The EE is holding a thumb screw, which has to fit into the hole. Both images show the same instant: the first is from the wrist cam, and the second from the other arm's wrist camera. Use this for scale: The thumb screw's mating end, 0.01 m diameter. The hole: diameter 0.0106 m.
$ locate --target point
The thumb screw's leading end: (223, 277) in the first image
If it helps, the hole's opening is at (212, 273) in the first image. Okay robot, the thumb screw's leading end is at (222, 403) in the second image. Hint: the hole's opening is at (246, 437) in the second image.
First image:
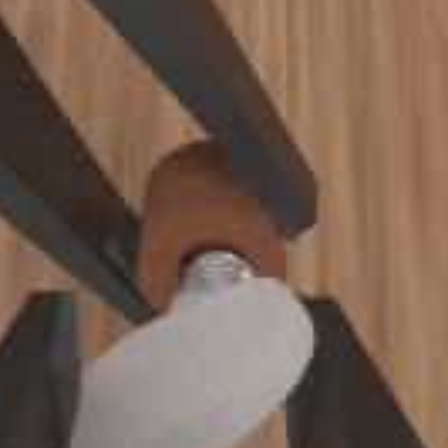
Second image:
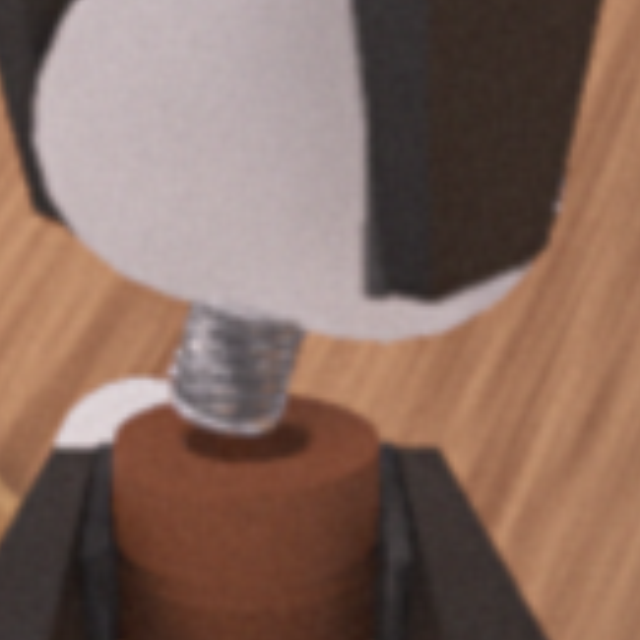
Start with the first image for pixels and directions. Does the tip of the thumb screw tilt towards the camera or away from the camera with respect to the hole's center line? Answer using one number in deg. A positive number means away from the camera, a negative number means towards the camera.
-2
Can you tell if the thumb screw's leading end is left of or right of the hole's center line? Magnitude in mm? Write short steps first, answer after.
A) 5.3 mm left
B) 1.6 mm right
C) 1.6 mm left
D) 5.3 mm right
Tip at (223, 277), hole at (212, 273)
Gap along the axis ≈ 3.0 mm
Pushed straight in, it lands at (223, 266)
Its miss has a component of 10.7 px right
Scale that way ≈ 6.77 px/mm
Offset = 10.7 / 6.77 = 1.6 mm
Answer: B
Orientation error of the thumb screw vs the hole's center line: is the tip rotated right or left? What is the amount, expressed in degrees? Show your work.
Tip at (223, 277)
30 mm back along its center line: (154, 419)
If it were straight, that would be at (230, 419)
The difference has a component of 76.3 px left
At about 8.34 px/mm, that's 76.3 / 8.34 = 9.1 mm
Its tail end leans asin(9.1 / 30) = 18° that way, so its tip points right
Answer: 18° right
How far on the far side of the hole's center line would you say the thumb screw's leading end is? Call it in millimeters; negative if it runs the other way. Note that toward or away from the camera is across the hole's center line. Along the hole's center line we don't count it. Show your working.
The first image: tip at (223, 277), hole at (212, 273)
The second image: tip at (222, 403), hole at (246, 437)
Let g be the gap along the axis, d the offset away from the first image's camera, and s the offset to the right in the first image
s ≈ 1.6 mm
In the first image it looks 0.7 mm out along the axis: 0.57 g + 0.82 d - 0.01 s = 0.7
In the second image it looks 2.8 mm out along the axis: 0.93 g + 0.3 d + 0.22 s = 2.8
Solving: g = 3.0 mm, d = -1.2 mm
Answer: -1.2
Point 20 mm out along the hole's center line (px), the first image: (215, 359)
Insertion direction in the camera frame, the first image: [0.01, -0.40, 0.91]
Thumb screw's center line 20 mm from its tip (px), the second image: (288, 187)
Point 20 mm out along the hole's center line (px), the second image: (246, 203)
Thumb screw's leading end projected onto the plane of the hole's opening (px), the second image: (222, 436)
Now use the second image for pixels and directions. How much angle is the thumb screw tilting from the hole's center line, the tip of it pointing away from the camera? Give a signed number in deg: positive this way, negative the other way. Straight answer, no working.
10
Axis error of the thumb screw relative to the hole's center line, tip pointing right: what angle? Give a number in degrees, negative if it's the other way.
-15
